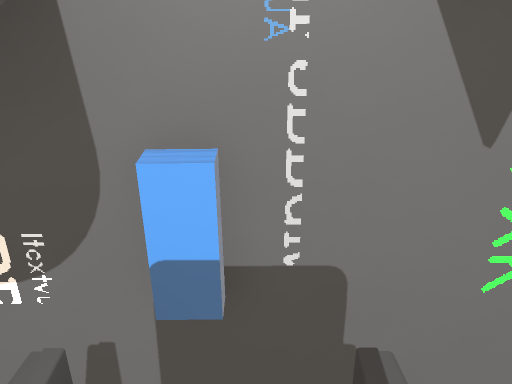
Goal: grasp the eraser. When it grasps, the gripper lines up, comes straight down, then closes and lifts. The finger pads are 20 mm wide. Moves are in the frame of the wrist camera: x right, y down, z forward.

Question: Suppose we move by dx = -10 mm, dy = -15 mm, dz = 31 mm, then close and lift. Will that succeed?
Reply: Yes
